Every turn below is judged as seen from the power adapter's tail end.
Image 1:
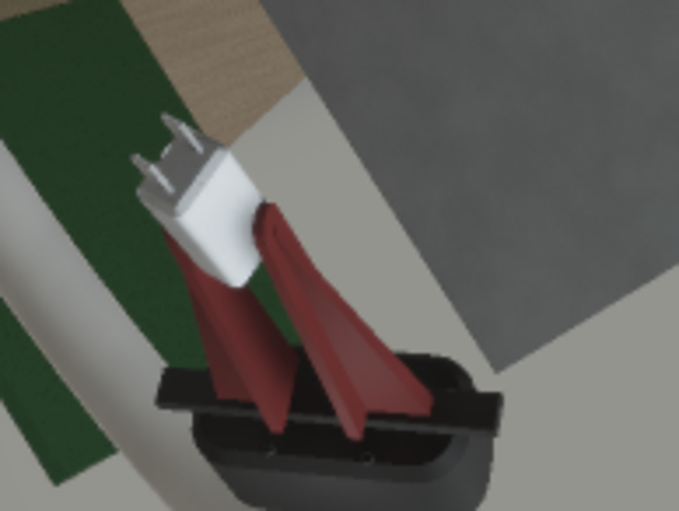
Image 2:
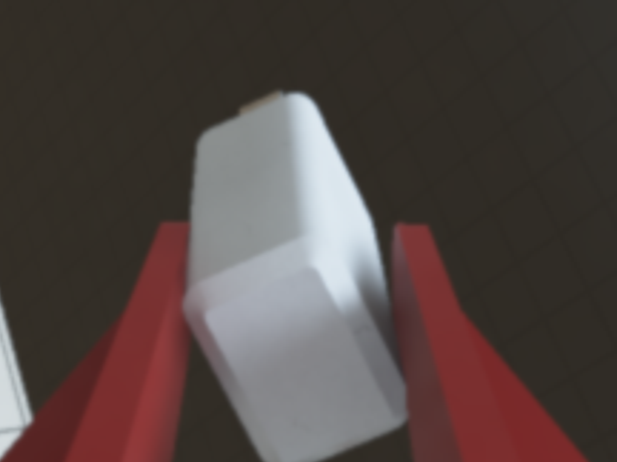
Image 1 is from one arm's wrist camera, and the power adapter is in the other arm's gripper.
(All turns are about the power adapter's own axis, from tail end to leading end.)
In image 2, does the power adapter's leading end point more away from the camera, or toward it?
Away
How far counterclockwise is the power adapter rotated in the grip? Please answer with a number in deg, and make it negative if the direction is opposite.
25
